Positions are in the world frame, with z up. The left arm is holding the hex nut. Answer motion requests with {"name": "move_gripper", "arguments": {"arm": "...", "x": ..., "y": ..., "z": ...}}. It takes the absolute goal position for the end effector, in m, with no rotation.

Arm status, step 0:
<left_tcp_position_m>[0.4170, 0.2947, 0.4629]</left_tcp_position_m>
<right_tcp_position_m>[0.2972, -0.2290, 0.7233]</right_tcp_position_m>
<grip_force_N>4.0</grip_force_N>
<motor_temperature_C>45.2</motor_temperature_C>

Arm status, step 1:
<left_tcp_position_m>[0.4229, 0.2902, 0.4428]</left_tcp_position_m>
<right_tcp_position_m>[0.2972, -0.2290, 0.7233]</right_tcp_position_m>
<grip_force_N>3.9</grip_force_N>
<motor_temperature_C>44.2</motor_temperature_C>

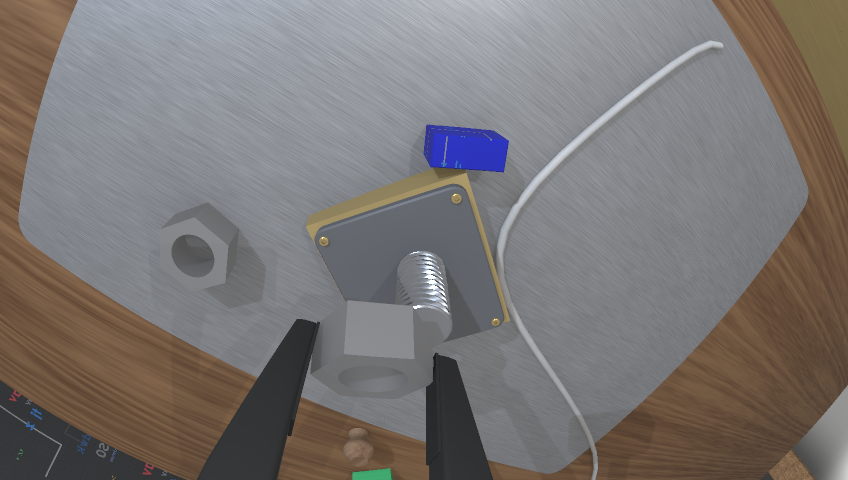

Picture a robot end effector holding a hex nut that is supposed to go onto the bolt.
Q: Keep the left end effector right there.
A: {"name": "move_gripper", "arguments": {"arm": "left", "x": 0.4229, "y": 0.2902, "z": 0.4428}}
